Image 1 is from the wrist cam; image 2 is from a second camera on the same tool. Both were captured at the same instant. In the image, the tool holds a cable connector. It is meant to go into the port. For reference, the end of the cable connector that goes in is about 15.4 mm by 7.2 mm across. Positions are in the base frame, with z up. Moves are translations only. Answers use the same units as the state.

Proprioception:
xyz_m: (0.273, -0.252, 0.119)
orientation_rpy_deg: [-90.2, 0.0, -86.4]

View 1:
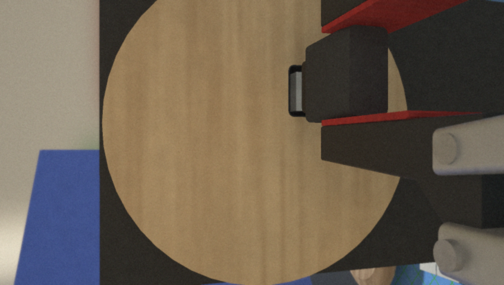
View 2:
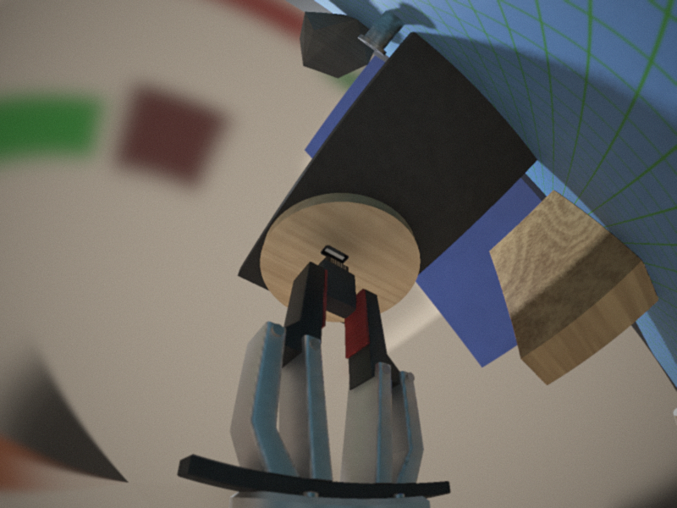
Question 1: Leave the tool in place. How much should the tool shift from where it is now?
(0.000, 0.000, 0.000)
